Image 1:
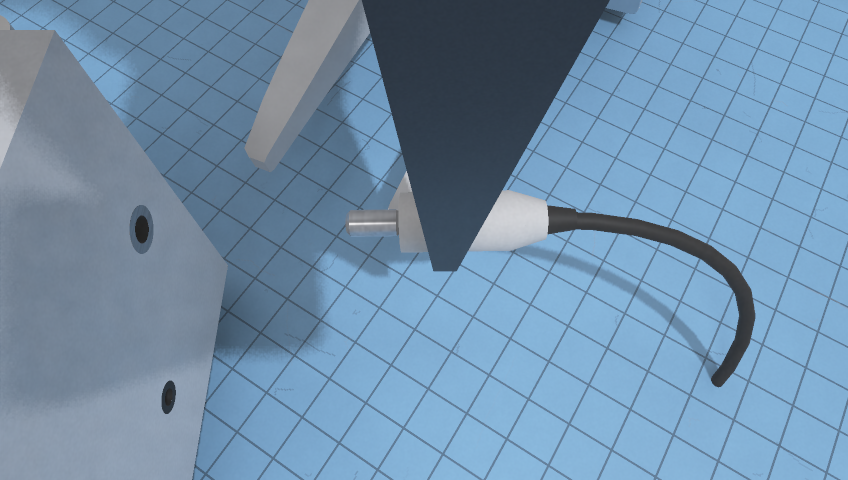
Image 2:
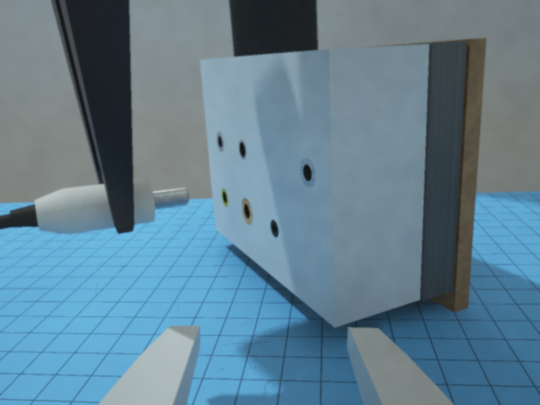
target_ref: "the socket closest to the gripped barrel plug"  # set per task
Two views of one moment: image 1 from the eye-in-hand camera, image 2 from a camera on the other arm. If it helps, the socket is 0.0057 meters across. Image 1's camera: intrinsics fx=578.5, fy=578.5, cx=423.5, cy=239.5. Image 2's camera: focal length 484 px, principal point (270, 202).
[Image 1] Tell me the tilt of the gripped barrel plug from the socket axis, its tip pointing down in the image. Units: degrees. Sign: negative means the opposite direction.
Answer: 1.0
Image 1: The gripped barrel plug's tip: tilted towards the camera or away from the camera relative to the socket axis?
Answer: Away
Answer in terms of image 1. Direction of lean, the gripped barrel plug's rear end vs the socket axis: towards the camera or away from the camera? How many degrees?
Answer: Towards, 2.0 degrees
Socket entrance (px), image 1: (141, 229)
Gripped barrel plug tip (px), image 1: (347, 223)
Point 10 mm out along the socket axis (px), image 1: (191, 229)
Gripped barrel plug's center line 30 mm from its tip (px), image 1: (494, 220)
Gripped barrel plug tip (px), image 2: (187, 195)
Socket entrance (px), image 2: (307, 172)
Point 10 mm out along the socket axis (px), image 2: (280, 177)
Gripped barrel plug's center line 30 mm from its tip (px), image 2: (78, 210)
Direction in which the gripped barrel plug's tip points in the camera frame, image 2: [0.90, -0.13, 0.41]
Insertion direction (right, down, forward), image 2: [0.90, -0.17, 0.40]
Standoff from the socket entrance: 4.13 cm
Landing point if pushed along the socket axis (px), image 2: (310, 174)
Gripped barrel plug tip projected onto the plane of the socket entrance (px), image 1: (144, 223)
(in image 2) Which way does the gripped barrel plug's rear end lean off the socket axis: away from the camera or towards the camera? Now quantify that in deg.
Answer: Towards, 0.6 degrees
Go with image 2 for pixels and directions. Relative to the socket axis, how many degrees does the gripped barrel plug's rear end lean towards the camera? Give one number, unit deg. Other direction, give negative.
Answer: 0.6
